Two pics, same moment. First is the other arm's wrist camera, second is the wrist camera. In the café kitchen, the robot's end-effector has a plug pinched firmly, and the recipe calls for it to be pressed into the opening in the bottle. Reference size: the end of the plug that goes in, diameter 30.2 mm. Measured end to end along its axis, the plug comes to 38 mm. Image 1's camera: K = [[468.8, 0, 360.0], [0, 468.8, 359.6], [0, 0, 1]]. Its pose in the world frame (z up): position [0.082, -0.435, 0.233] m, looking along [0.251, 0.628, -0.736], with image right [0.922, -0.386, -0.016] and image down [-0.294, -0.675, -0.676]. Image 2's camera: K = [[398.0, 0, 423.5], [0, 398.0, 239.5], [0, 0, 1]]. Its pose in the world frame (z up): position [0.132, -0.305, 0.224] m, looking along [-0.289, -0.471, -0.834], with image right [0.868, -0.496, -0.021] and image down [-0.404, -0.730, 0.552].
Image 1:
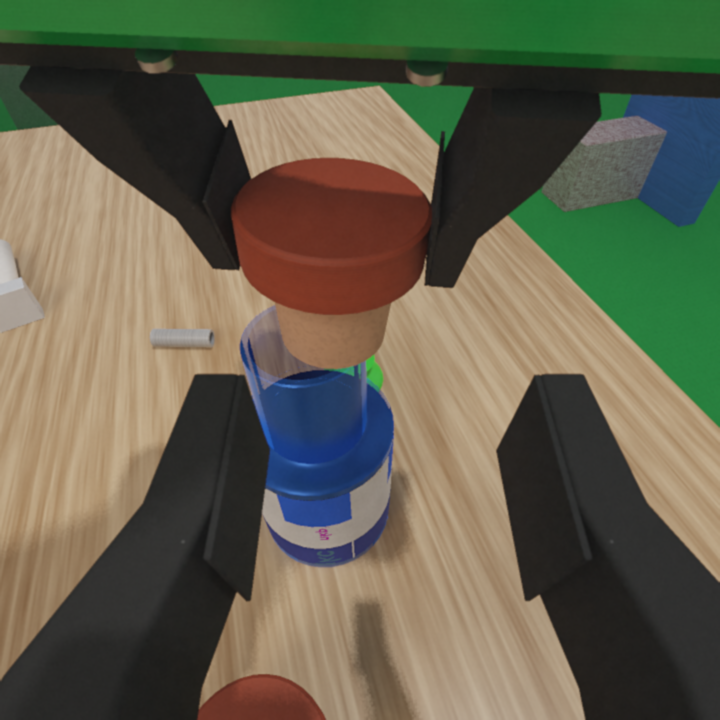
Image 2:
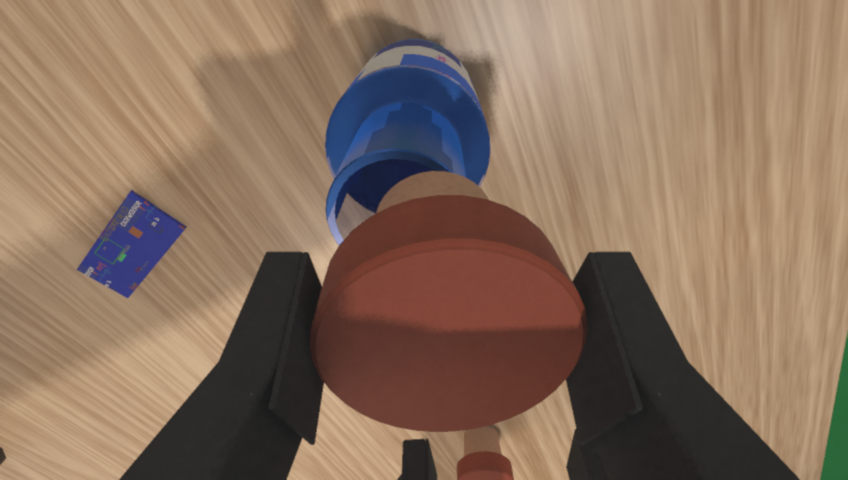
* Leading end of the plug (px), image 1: (333, 330)
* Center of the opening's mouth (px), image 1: (302, 338)
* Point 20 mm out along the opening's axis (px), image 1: (294, 280)
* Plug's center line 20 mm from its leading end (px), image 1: (333, 270)
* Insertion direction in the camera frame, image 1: [0.02, 0.68, 0.74]
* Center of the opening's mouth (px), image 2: (398, 219)
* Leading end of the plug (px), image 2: (434, 226)
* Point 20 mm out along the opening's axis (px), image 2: (390, 270)
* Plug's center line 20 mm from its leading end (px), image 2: (441, 282)
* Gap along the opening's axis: 3.7 mm
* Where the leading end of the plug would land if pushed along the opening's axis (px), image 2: (434, 218)
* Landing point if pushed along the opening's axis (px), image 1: (334, 339)
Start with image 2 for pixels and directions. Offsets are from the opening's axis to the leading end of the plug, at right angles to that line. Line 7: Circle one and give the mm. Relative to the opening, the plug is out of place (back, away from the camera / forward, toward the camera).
Forward, toward the camera, 0.9 mm
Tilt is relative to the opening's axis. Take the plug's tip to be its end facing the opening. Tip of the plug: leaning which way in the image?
Left
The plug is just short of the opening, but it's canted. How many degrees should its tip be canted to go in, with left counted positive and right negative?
-3°
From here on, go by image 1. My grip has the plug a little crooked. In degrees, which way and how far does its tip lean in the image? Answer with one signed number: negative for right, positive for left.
3°
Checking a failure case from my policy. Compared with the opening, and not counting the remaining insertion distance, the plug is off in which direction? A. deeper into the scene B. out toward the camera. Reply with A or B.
B
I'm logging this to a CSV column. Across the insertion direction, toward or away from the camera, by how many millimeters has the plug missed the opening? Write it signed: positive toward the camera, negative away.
2.0
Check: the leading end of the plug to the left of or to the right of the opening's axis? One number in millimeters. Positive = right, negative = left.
8.5
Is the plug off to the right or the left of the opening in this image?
The right
